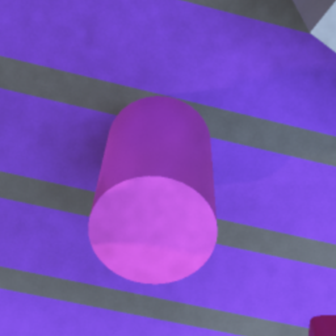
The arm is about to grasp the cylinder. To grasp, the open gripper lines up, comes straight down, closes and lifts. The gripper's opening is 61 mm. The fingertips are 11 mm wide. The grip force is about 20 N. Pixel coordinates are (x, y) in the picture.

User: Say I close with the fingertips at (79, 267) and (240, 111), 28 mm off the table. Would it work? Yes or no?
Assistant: Yes
